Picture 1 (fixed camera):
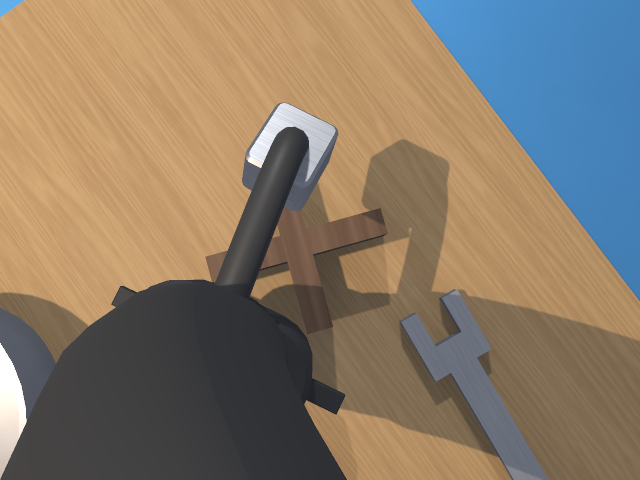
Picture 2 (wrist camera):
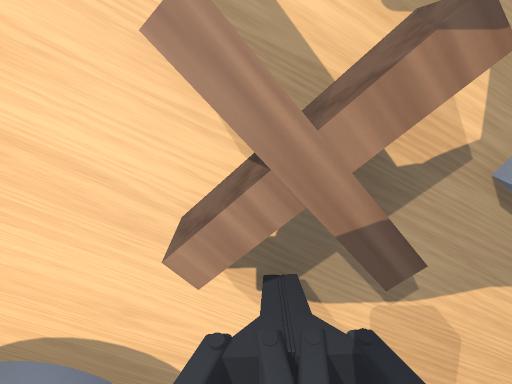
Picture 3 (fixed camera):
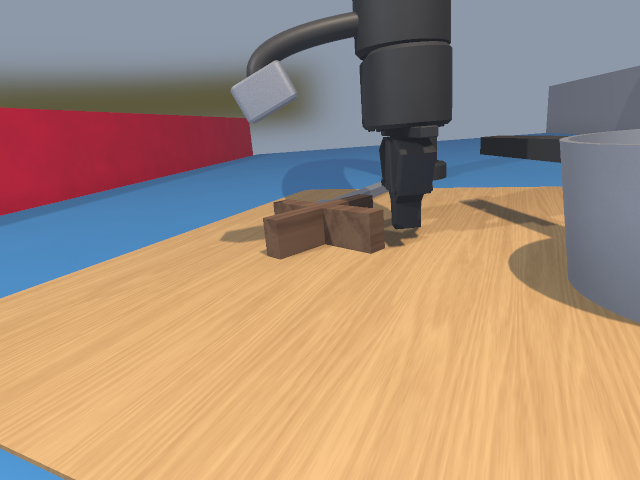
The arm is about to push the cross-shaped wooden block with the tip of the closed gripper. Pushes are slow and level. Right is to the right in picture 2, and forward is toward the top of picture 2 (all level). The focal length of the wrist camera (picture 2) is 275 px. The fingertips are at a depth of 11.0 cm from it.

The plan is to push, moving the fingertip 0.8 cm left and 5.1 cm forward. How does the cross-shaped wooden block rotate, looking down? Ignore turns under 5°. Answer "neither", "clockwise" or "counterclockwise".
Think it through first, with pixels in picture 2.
The push goes from [279, 291] to [260, 171].
In picture 2, it goes mostly up.
The center of mass is at [302, 155]. Projected to the push's height, it's at [299, 149].
The push's line passes left of the center of mass.
Pushing up, left of the center of mass, turns it clockwise.
Answer: clockwise
